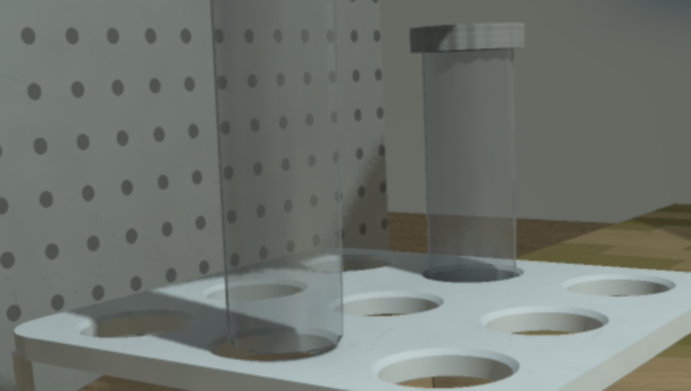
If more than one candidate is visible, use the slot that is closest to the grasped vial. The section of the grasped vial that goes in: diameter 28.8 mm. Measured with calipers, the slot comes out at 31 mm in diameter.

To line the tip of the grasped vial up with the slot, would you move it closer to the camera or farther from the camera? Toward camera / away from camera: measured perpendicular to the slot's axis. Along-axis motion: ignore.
Farther
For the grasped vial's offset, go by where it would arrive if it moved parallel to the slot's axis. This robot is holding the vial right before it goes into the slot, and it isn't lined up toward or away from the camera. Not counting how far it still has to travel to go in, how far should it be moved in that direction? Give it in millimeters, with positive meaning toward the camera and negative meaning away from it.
-6 mm
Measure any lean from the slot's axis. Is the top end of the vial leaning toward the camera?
Yes
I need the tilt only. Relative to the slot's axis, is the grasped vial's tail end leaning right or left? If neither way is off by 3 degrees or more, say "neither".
neither
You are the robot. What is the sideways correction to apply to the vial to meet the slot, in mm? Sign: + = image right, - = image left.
-3 mm
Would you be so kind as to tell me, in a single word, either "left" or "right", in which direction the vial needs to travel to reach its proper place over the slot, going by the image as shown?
left
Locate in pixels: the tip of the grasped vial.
(286,338)
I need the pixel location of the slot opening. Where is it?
(274,342)
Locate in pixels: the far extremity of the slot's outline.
(273,328)
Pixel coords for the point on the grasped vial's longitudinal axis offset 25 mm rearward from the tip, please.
(282,240)
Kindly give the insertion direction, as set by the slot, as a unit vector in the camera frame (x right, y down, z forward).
[0.04, 0.97, 0.22]
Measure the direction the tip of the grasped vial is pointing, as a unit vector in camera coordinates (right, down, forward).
[0.01, 0.96, 0.27]
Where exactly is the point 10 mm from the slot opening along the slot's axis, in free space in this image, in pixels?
(271,304)
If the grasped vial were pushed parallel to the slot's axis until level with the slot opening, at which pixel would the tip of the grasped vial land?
(286,347)
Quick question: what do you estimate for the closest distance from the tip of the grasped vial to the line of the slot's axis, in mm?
7
